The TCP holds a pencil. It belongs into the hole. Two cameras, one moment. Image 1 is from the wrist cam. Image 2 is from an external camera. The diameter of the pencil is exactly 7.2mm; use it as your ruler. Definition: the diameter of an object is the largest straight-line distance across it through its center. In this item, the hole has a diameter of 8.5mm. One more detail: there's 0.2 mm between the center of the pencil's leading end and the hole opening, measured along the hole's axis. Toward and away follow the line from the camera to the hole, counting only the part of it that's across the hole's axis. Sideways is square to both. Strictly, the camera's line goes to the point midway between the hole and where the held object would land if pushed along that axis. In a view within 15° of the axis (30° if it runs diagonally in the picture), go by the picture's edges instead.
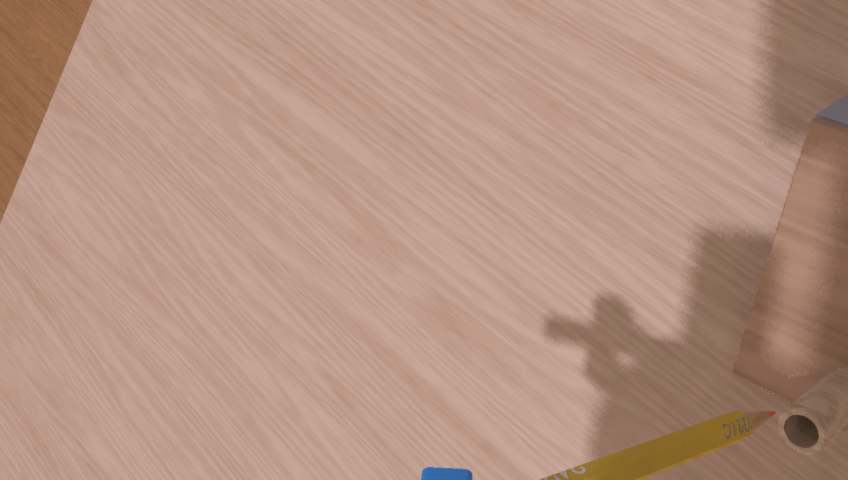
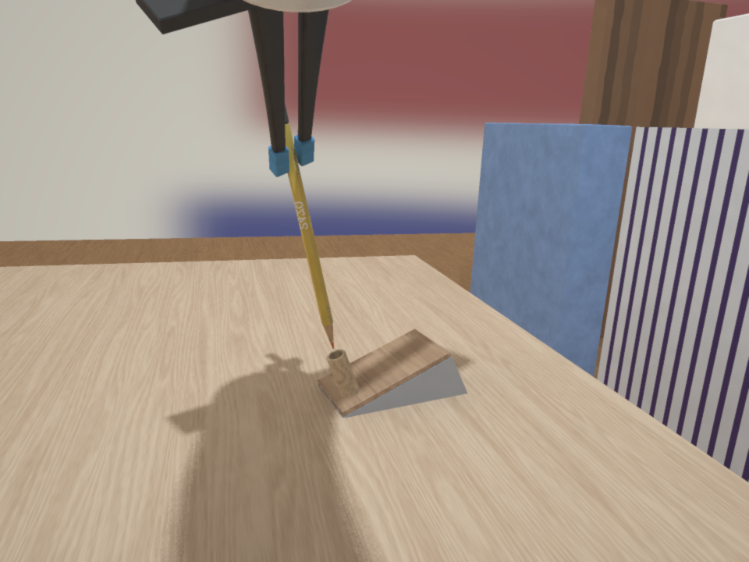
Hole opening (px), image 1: (801,431)
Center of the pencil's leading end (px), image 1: (774,412)
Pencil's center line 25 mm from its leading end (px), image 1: (719,432)
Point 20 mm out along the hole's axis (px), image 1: (763,466)
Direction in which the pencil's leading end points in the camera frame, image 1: [0.73, -0.07, 0.68]
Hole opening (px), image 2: (335,354)
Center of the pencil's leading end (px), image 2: (333,349)
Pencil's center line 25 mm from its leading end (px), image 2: (324,309)
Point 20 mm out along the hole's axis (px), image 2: (324,326)
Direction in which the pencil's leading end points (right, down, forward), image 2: [0.19, 0.95, 0.24]
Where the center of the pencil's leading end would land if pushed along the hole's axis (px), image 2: (333,349)
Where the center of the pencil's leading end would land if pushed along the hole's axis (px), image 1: (774,411)

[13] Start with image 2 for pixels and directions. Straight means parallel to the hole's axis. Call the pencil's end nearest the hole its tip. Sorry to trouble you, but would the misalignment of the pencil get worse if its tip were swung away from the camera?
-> No

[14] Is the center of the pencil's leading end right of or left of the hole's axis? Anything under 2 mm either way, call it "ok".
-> ok

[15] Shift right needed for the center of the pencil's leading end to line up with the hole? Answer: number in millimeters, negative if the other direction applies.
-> 0.1

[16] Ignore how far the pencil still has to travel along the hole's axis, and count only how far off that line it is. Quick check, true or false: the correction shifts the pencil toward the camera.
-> True

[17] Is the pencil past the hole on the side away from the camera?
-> Yes

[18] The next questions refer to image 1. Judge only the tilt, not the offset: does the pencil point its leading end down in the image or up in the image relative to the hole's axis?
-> Down

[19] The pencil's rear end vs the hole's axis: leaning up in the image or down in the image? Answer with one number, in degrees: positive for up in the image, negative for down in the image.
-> 10
